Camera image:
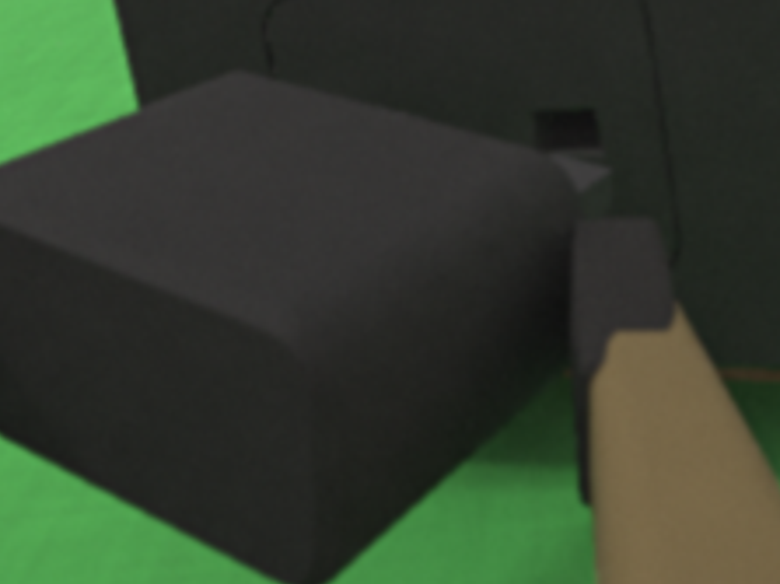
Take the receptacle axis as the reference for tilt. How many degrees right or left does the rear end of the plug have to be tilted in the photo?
16.9° right.

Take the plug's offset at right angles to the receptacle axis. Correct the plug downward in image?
Yes

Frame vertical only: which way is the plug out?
Toward the top

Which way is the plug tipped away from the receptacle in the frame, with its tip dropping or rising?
dropping

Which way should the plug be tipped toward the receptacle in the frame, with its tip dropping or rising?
rising

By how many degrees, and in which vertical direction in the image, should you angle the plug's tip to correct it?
3.1° up

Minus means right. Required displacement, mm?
5 mm

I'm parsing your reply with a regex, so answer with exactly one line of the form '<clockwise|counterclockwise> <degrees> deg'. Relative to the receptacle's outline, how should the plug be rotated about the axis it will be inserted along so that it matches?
counterclockwise 9.1 deg
